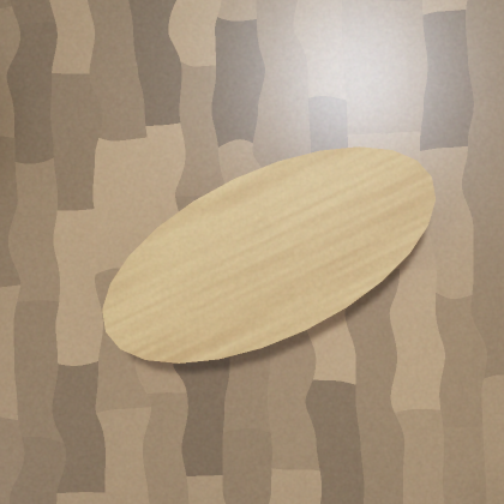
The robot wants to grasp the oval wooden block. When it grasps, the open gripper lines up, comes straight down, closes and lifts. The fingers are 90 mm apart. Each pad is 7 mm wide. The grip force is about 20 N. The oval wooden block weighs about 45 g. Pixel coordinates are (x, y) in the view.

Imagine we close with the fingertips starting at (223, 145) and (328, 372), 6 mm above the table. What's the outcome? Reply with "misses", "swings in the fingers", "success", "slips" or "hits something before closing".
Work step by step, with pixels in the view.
Way in: clear.
The fingers overlap it by 8 mm from their tips.
Width at the pads: 56 mm
Once gripped, the pads press on it head-on.
Weight: about 45 g
Center of mass: (272, 254), 1 mm horizontally from the middle of where it's gripped
The pads can hold that.
Answer: success
